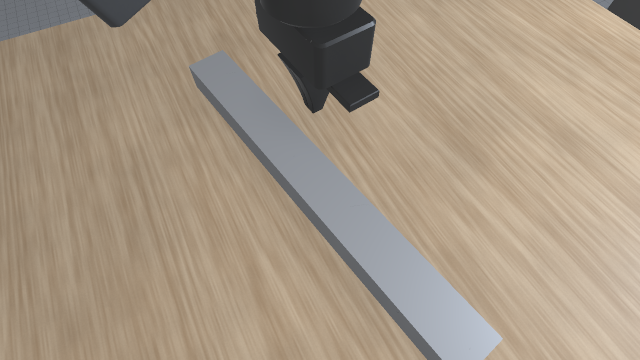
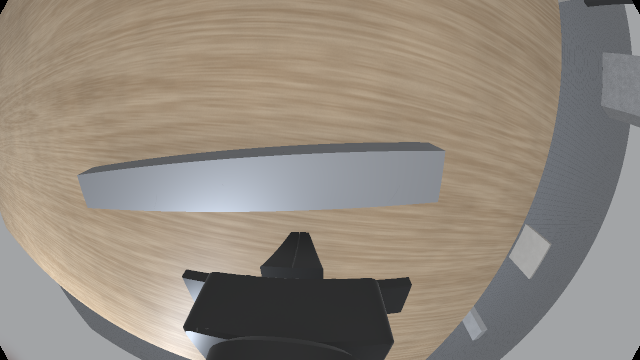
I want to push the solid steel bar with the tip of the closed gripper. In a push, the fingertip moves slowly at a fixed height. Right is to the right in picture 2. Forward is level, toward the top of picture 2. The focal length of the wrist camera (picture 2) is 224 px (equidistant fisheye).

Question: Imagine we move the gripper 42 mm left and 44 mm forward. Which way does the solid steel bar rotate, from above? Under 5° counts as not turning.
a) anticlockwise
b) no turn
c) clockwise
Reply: a
